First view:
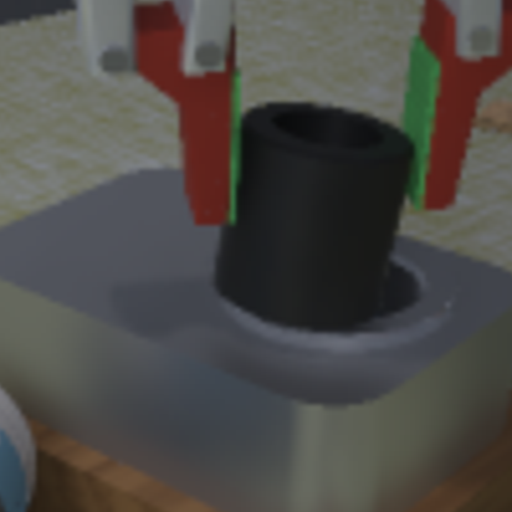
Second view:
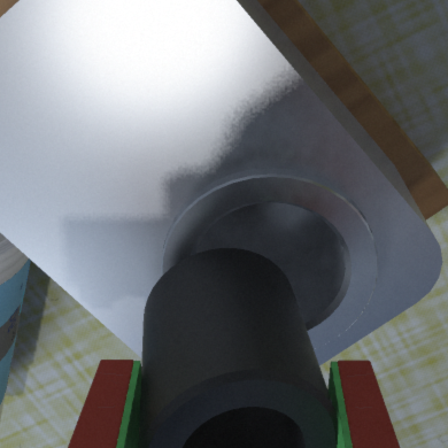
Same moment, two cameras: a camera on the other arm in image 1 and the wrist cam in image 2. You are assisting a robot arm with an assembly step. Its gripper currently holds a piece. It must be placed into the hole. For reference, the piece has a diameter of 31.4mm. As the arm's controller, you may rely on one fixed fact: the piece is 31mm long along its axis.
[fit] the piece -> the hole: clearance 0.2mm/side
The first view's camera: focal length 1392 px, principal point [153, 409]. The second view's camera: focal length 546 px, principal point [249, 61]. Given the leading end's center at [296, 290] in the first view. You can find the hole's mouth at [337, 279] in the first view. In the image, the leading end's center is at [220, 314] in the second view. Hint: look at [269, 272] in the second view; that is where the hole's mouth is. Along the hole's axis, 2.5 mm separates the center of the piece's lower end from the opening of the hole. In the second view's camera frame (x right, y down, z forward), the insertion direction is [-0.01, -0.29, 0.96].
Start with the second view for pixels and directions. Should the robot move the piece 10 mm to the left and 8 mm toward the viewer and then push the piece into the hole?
Not yet. That move goes the wrong way. Tilt the piece's back end 8° to the left, pivoting on its leading end. Shift the piece 10 mm to the right and 8 mm toward the viewer. Then push it straight in.

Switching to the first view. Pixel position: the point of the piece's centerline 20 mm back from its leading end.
[316, 188]

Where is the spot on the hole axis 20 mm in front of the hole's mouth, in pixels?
[343, 181]

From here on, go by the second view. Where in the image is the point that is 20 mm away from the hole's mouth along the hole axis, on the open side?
[275, 350]

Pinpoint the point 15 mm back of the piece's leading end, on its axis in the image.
[229, 373]

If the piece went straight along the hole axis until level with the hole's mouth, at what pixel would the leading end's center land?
[221, 305]

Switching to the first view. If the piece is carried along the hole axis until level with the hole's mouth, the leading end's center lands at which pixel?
[295, 302]
